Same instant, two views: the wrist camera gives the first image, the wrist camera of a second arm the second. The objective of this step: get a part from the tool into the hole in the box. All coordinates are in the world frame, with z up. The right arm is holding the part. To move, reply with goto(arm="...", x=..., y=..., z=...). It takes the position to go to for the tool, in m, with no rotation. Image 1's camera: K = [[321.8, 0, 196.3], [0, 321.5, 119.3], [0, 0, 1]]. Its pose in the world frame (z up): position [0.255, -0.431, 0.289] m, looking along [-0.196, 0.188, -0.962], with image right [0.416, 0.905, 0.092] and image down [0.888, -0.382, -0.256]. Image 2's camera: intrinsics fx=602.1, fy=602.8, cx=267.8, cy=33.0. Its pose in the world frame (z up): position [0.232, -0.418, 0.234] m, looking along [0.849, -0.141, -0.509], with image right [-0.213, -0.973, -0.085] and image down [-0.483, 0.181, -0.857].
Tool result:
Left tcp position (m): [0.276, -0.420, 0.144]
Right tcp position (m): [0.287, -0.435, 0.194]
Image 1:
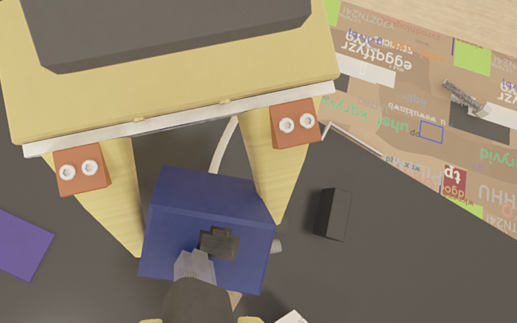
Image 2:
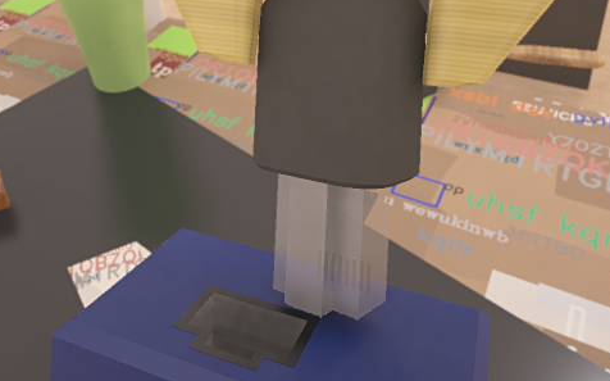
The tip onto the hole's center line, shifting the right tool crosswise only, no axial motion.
goto(arm="right", x=0.286, y=-0.425, z=0.197)
